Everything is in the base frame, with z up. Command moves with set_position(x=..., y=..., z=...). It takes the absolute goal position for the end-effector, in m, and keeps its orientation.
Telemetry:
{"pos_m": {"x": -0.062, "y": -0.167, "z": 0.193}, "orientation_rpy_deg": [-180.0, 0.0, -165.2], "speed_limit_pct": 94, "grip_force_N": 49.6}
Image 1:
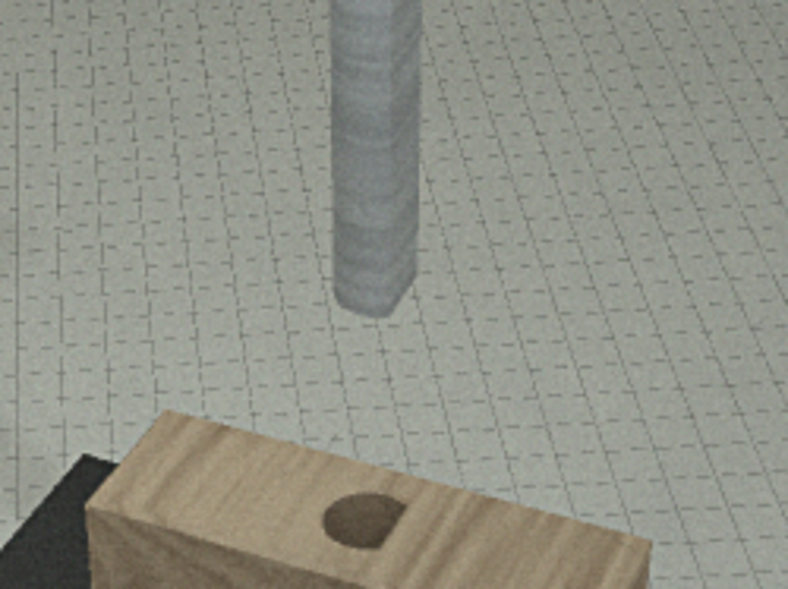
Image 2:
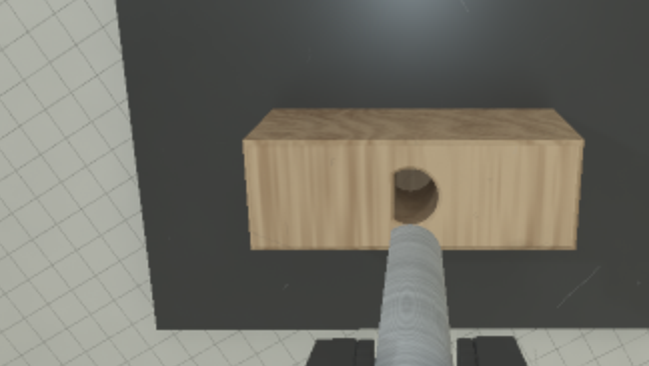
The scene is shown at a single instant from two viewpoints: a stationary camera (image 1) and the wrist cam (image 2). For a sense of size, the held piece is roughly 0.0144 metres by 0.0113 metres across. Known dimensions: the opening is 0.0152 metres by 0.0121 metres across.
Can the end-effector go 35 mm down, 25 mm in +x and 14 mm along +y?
set_position(x=-0.037, y=-0.153, z=0.158)

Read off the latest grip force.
49.6 N
